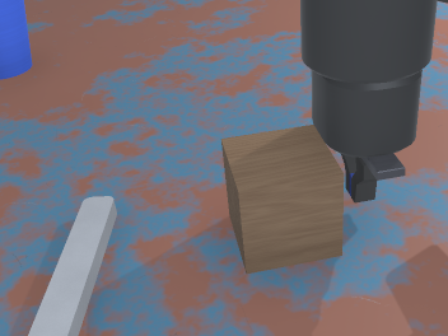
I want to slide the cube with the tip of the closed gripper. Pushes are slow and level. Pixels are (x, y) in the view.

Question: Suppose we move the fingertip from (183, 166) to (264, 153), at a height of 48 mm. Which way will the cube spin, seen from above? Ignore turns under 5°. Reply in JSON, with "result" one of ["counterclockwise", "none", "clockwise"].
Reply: {"result": "clockwise"}
